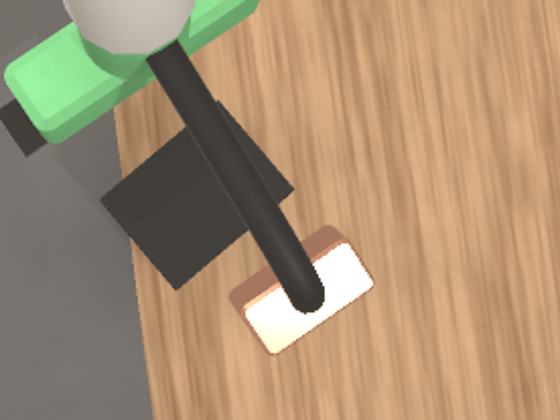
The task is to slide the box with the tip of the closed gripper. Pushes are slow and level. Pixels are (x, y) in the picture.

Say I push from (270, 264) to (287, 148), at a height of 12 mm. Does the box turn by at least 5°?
Yes
